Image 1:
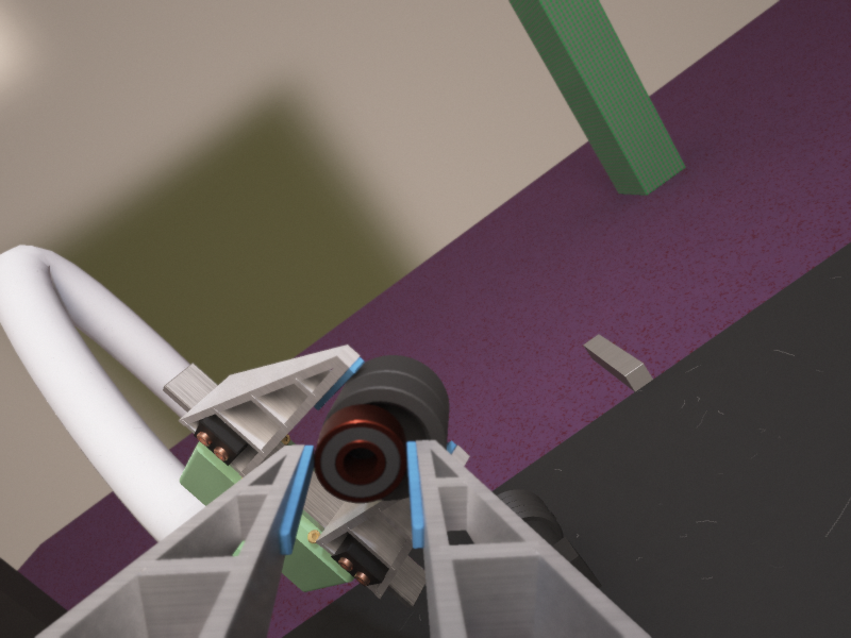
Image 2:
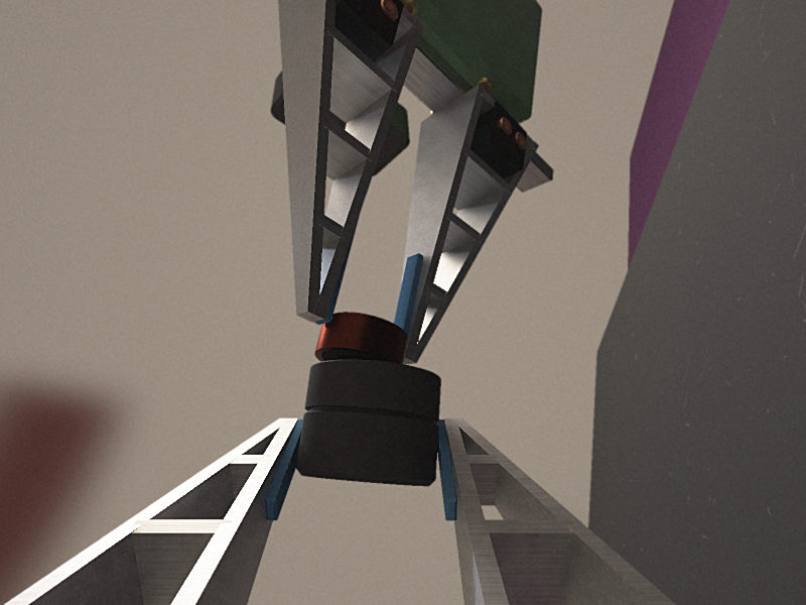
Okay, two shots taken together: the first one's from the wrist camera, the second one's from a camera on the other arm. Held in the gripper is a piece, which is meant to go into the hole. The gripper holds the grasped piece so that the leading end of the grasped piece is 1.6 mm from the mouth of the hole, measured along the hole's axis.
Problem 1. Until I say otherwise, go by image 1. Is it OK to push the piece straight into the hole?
No. Swing the piece's back end 8° to the left and 3° further from the camera, pivoting on its leading end. Move the piece 4.8 mm to the right. Then push it straight in.
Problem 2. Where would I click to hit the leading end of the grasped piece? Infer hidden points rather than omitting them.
(362, 444)
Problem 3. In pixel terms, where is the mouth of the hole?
(382, 446)
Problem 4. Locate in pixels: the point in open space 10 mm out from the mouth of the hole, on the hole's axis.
(376, 468)
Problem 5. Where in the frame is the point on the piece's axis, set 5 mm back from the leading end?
(361, 455)
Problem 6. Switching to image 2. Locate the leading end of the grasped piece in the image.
(358, 363)
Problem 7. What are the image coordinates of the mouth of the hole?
(376, 373)
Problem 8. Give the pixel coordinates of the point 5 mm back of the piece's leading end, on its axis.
(362, 344)
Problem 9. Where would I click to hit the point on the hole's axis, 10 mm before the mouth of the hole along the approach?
(380, 333)
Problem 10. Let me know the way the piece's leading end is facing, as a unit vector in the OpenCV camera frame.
[-0.18, 0.89, -0.41]
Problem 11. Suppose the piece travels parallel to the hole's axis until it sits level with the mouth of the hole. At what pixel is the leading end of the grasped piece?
(357, 370)
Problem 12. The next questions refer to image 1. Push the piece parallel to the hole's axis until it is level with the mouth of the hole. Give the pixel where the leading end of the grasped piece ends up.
(363, 441)
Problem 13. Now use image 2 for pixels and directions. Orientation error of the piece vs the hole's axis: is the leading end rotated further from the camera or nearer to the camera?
nearer
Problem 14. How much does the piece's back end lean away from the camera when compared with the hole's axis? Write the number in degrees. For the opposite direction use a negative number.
5
